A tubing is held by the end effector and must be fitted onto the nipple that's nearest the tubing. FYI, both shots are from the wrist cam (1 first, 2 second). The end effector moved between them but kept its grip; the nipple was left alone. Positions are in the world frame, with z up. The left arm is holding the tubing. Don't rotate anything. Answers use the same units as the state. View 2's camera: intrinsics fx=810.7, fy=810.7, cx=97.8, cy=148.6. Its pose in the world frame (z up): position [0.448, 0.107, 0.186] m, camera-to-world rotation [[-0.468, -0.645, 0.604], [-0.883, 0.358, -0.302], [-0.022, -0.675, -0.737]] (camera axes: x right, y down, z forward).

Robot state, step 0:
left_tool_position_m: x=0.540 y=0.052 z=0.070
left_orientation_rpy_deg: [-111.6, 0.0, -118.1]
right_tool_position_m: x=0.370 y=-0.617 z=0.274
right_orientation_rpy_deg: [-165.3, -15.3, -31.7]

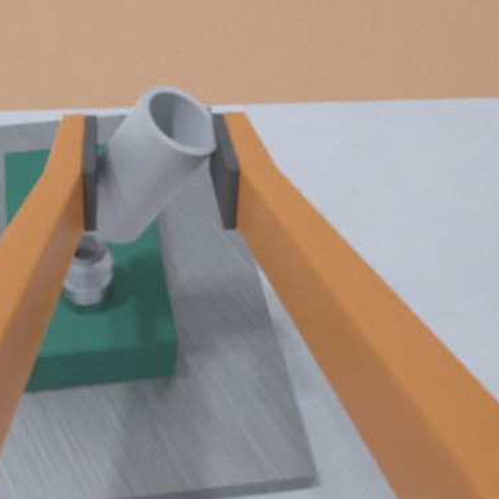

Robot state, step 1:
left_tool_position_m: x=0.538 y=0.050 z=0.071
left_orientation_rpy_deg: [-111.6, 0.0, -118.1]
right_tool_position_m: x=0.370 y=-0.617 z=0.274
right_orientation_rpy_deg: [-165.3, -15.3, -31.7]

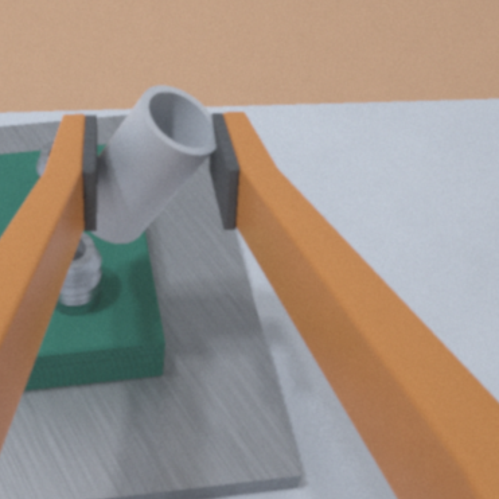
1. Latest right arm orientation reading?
[-165.3, -15.3, -31.7]
